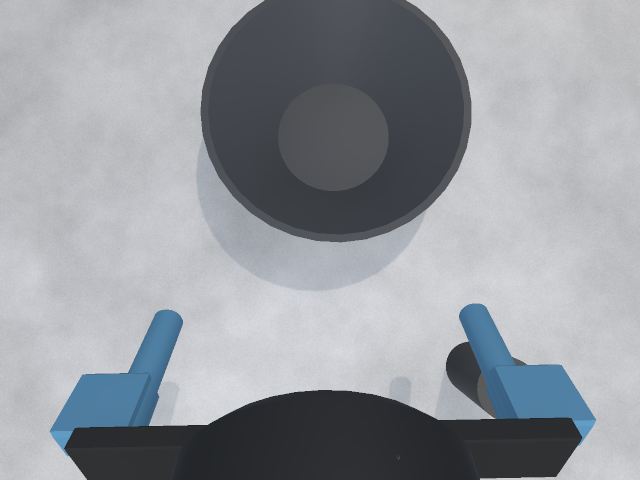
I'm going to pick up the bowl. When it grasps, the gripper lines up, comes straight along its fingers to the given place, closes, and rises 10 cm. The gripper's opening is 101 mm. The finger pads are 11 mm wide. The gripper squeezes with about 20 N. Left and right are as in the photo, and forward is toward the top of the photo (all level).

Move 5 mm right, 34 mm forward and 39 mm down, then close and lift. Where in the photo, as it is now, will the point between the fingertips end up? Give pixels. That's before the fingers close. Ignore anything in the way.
(330, 234)

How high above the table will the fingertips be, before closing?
28 mm

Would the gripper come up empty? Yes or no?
Yes

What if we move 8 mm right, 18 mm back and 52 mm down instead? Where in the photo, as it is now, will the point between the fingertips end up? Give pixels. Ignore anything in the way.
(336, 340)

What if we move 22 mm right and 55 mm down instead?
(363, 304)

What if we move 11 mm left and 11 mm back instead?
(290, 344)

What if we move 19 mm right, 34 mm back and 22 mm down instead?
(367, 392)

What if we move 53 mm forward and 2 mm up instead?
(320, 172)

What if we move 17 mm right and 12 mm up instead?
(372, 317)

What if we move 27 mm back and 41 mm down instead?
(320, 364)
